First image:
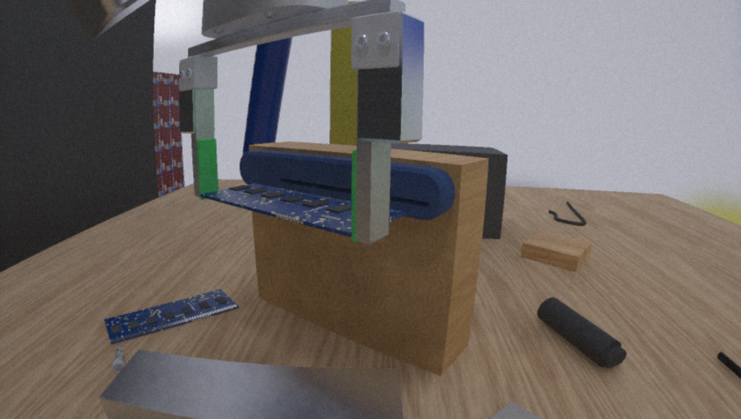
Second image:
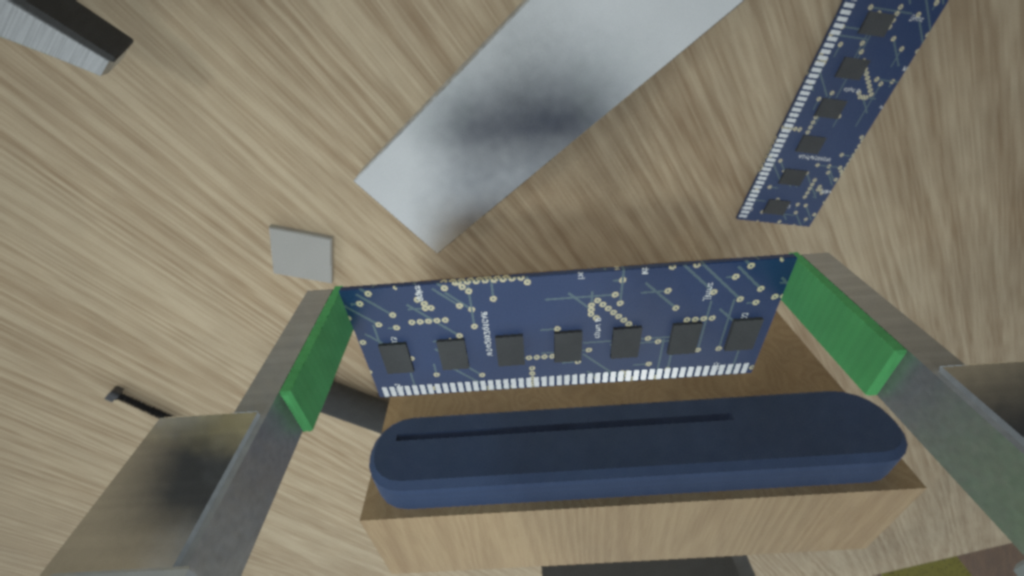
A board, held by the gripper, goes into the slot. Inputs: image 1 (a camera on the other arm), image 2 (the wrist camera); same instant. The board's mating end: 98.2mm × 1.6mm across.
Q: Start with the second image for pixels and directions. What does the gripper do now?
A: It's lined up and straight, so push it straight in.
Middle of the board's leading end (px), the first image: (317, 196)
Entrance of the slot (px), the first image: (343, 190)
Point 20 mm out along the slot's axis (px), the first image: (316, 196)
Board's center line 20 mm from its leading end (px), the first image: (286, 204)
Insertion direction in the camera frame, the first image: [0.59, -0.19, 0.79]
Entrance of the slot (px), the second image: (562, 427)
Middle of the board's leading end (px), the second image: (563, 383)
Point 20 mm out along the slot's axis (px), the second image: (563, 381)
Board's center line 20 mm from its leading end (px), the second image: (563, 327)
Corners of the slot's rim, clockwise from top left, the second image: (403, 433), (724, 413), (728, 420), (401, 440)
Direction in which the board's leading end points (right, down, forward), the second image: [0.07, 0.80, 0.60]
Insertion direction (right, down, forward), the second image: [0.07, 0.80, 0.60]
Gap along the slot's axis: 19.4 mm
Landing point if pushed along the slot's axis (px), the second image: (562, 427)
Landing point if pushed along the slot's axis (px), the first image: (343, 190)
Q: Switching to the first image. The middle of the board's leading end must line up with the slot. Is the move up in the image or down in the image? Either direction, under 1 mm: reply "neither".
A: neither
